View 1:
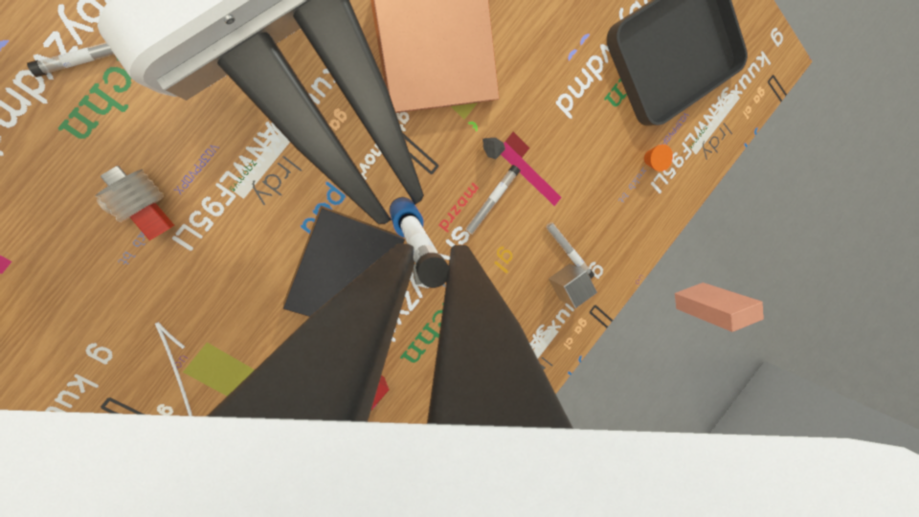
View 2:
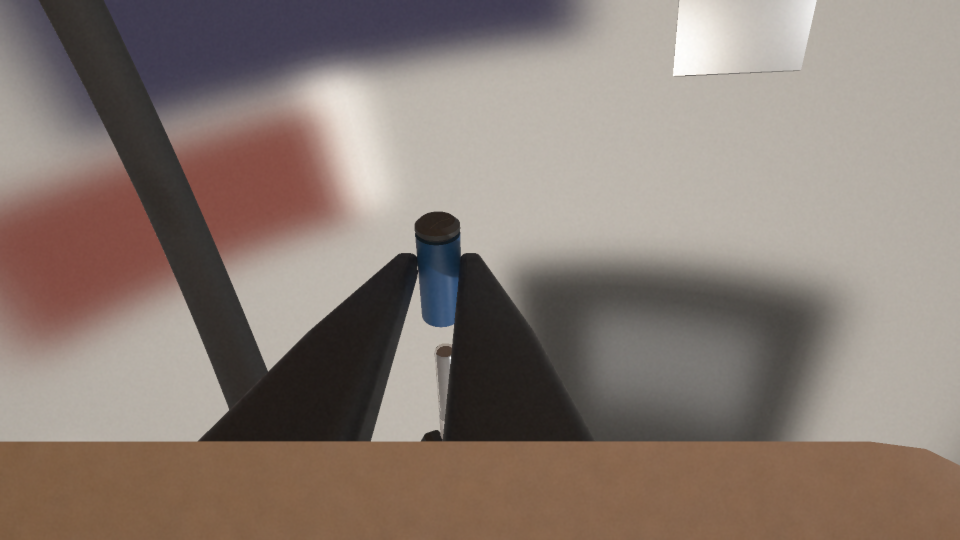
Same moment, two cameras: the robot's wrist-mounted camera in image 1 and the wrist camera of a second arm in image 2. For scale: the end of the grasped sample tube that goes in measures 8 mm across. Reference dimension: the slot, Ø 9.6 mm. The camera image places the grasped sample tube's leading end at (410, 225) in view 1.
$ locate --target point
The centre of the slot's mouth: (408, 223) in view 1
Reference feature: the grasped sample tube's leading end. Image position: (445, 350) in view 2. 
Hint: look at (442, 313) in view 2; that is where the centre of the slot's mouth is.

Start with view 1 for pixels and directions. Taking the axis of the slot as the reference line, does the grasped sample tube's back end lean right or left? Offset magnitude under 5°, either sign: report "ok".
ok
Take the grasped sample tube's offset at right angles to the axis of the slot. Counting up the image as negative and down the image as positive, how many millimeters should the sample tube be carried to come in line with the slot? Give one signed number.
+2.2 mm
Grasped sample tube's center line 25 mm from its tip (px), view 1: (416, 237)
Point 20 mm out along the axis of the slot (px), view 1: (412, 232)
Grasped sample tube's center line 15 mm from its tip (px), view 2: (447, 378)
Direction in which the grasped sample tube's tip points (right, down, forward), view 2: [-0.01, -0.82, -0.57]
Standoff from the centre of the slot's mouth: 15.3 mm
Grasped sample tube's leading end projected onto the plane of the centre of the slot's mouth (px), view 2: (443, 317)
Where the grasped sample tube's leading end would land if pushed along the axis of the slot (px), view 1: (407, 218)
